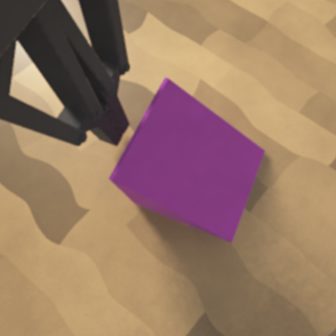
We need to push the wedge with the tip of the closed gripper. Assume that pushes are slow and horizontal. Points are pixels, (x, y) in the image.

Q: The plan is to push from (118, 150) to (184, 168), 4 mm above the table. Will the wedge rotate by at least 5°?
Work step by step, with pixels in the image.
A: In the image, it goes mostly right.
The center of mass is at (185, 162). Projected to the push's height, it's at (187, 169).
The push's line passes through the center of mass.
Pushing right, through the center of mass, slides it with almost no turn.
Answer: No.
